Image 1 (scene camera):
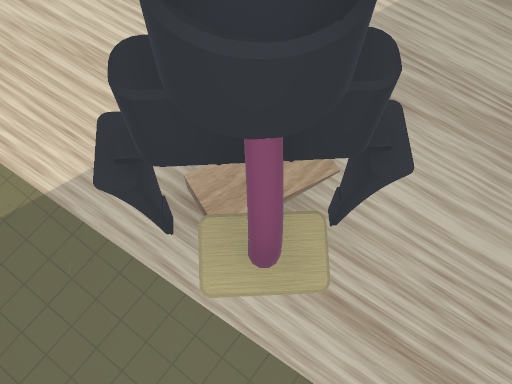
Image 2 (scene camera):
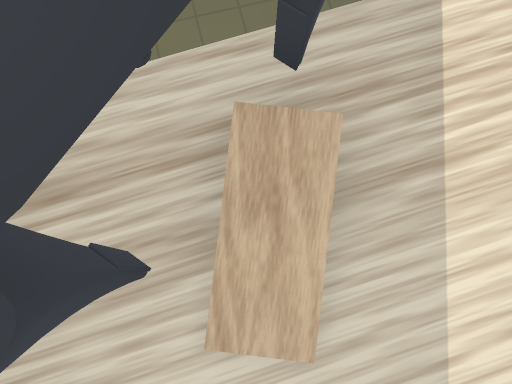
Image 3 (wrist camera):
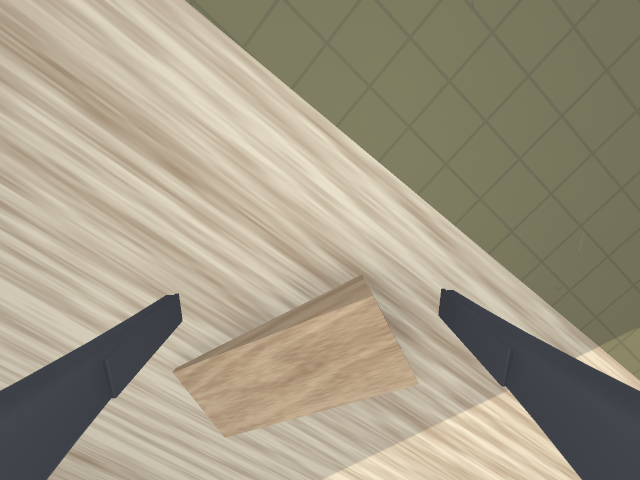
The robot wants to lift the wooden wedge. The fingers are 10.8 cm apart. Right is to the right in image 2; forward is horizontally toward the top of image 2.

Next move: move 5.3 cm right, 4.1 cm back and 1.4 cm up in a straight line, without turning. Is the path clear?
Yes
